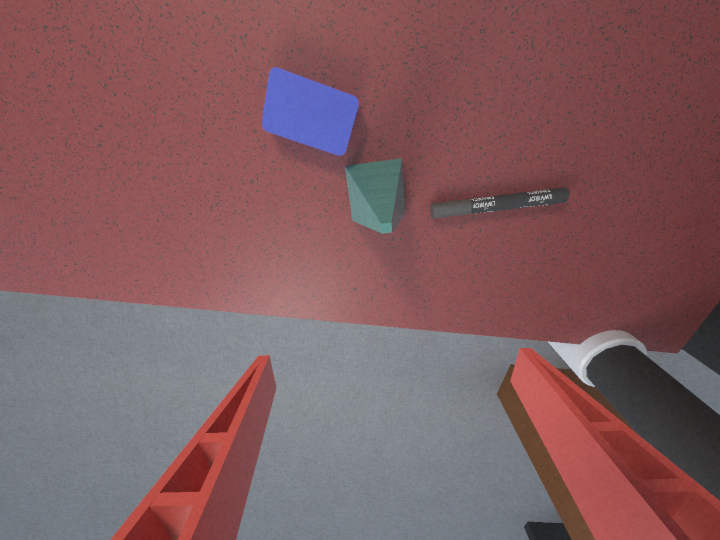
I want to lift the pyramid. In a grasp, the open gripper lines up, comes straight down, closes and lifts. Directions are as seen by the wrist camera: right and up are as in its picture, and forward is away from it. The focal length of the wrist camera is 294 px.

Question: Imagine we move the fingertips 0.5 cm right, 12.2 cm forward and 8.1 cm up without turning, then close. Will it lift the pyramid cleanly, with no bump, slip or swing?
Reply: Yes

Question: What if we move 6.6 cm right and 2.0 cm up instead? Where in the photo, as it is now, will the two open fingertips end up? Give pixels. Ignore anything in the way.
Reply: [471, 311] and [713, 304]

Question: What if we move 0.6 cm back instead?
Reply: [267, 378] and [524, 371]

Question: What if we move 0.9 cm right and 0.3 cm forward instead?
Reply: [301, 368] and [536, 362]

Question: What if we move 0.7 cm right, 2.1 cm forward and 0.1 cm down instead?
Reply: [306, 357] and [506, 351]

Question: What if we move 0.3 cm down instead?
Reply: [273, 380] and [514, 373]

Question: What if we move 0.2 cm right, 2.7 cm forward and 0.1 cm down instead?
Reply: [297, 353] and [487, 347]

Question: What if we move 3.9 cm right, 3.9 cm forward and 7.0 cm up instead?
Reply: [382, 191] and [554, 186]

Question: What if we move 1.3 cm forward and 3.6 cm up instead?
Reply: [283, 262] and [496, 256]
